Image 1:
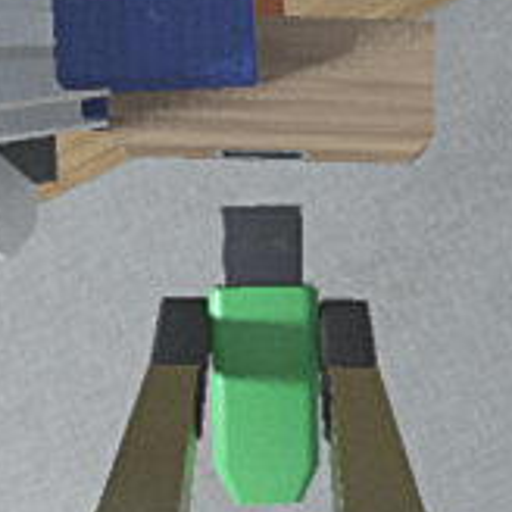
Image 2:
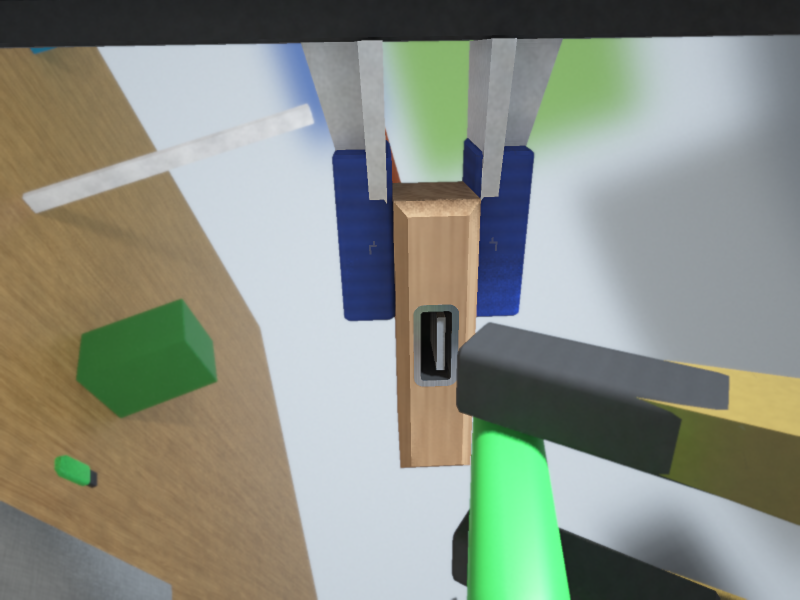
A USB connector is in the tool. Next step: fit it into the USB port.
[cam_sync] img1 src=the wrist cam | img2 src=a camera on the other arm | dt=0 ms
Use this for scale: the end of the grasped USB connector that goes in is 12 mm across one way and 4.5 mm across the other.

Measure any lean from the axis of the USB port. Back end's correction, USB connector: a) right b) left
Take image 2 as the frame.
a
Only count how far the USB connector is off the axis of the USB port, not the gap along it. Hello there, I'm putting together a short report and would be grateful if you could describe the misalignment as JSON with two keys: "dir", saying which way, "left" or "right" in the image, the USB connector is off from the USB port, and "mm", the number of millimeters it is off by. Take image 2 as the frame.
{"dir": "right", "mm": 8}
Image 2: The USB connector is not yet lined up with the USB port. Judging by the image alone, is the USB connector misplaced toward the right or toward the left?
Toward the right
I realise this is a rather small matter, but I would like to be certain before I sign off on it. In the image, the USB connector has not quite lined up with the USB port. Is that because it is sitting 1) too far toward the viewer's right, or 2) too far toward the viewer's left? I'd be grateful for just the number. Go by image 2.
1
